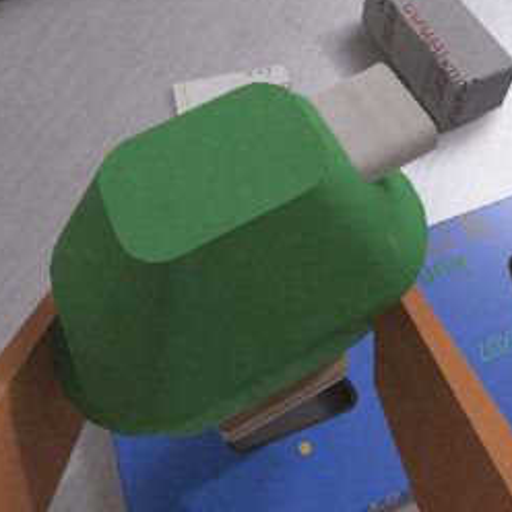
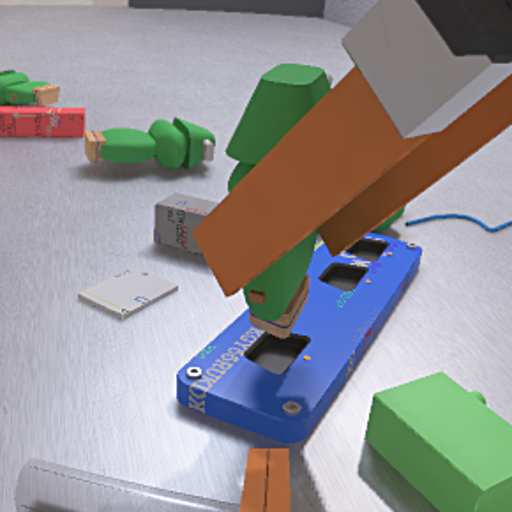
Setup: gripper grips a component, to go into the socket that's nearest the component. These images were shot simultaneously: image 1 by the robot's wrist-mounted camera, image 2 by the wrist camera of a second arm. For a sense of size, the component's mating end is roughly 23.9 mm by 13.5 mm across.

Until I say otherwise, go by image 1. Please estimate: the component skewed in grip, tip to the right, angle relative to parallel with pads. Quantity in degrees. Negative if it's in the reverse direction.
5
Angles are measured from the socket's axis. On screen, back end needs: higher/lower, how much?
Higher, 2°
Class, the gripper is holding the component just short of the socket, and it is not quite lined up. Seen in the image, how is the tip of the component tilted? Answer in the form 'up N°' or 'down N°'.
up 2°
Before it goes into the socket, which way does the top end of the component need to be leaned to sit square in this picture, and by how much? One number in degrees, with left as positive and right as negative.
-5°
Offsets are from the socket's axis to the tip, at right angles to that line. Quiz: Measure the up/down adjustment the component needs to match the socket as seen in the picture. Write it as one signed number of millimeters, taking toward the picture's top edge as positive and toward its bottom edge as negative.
+1 mm
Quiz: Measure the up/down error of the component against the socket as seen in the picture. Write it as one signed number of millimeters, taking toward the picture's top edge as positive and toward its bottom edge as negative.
-1 mm
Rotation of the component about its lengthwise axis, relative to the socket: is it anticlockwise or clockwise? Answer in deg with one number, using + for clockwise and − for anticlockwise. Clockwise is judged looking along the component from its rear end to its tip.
-6
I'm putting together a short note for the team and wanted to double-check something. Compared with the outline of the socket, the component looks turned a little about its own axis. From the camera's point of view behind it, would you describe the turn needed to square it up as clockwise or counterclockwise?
Clockwise
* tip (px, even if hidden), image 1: (272, 372)
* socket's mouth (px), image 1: (282, 388)
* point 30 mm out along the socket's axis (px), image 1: (288, 336)
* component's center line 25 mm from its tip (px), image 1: (259, 329)
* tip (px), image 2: (277, 314)
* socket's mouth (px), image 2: (276, 348)
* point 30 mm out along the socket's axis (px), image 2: (285, 266)
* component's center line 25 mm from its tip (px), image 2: (282, 244)
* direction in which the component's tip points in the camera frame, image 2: [-0.05, 0.88, 0.46]
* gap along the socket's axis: 14 mm
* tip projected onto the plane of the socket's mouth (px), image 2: (273, 352)
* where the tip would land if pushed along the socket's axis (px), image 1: (270, 394)
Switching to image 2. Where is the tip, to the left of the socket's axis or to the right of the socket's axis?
left
